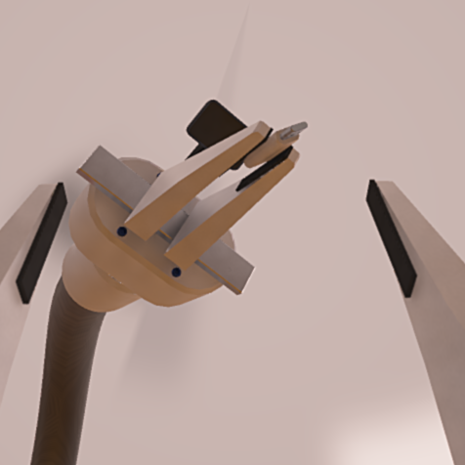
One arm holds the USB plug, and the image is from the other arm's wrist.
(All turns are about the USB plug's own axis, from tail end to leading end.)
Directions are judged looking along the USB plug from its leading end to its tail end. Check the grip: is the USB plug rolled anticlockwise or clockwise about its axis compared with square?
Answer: Clockwise
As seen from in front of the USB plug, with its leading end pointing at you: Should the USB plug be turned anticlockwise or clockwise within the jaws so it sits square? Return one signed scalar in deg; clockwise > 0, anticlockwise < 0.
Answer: -30
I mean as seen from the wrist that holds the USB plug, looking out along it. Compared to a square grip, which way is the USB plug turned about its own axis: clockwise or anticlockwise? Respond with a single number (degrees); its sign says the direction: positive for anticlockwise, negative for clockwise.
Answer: 30
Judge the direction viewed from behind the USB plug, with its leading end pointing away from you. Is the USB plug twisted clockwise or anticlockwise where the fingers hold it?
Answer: Anticlockwise
